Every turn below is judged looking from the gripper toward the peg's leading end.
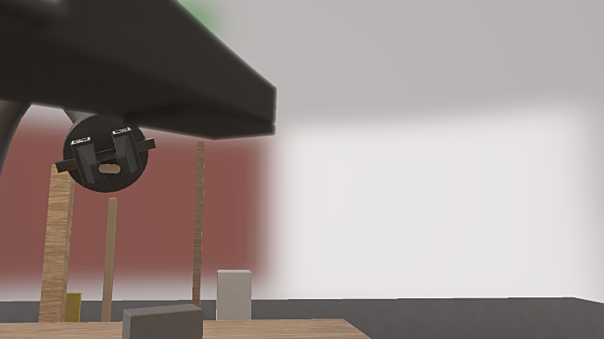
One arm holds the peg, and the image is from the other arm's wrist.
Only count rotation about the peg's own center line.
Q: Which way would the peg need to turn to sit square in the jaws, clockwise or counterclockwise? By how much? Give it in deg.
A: Clockwise, 19°

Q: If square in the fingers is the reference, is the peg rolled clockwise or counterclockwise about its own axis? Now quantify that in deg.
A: Counterclockwise, 19°
